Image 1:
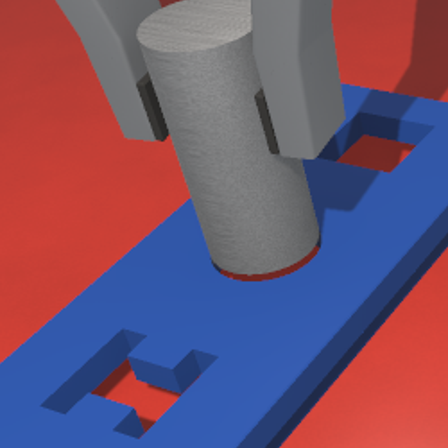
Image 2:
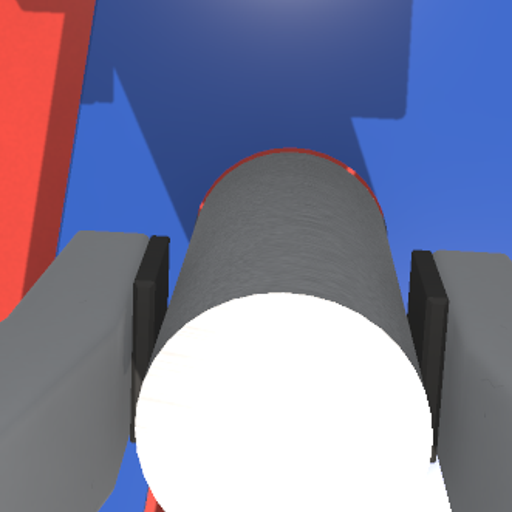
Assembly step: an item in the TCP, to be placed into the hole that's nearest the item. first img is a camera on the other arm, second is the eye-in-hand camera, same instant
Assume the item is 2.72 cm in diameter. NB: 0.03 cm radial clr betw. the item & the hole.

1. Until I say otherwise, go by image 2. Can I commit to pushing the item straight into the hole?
Yes. It's lined up and straight, so guide it straight in.
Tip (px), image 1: (264, 241)
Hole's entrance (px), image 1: (266, 247)
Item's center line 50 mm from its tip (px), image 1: (210, 55)
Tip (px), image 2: (289, 246)
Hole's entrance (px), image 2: (289, 242)
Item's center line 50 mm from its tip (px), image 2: (283, 398)
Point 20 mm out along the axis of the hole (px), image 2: (290, 289)
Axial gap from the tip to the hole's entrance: 2 mm
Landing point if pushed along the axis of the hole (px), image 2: (289, 242)
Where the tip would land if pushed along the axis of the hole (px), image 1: (266, 247)
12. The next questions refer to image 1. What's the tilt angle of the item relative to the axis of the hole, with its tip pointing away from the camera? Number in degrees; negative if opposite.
-0.5
